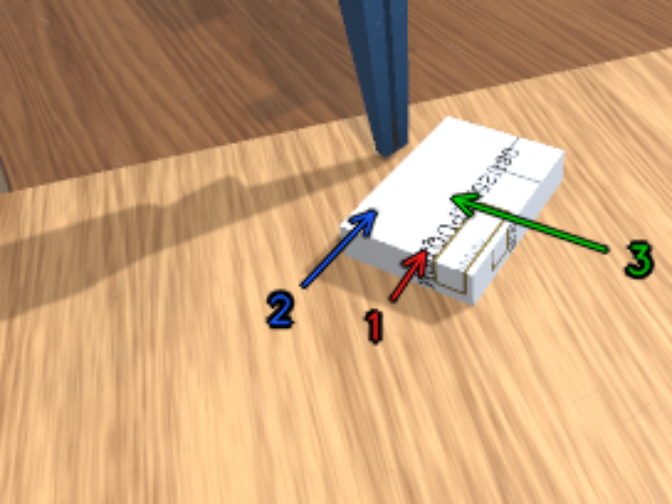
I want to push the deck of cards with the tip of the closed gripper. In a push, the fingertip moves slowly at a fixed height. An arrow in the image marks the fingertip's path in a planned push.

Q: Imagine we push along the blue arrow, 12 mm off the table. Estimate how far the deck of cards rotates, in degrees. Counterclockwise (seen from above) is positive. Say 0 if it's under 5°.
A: -15
